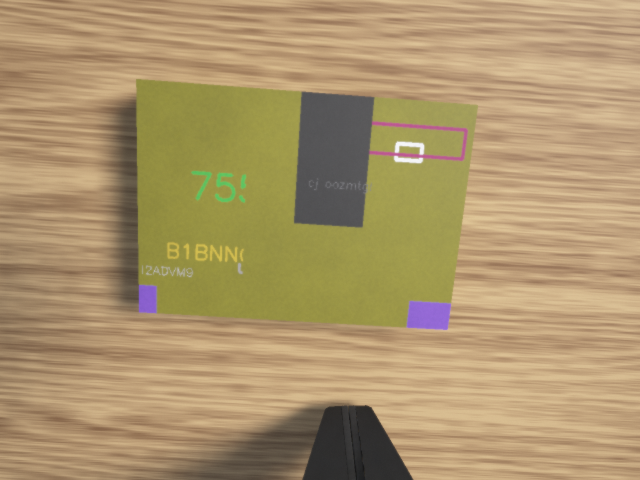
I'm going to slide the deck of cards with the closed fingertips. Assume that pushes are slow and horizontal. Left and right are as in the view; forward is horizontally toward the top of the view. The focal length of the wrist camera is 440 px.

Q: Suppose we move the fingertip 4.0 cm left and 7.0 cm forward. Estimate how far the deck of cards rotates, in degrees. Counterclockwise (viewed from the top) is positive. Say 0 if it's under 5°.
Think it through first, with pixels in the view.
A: The push goes from (347, 410) to (205, 181).
In the view, it goes mostly up.
The center of mass is at (302, 208).
The push's line passes left of the center of mass.
Pushing up, left of the center of mass, turns it clockwise.
Answer: -36

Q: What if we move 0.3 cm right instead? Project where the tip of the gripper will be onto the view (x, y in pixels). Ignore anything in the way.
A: (357, 410)

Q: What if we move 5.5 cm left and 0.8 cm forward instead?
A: (166, 389)

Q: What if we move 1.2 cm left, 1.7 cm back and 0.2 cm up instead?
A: (307, 466)
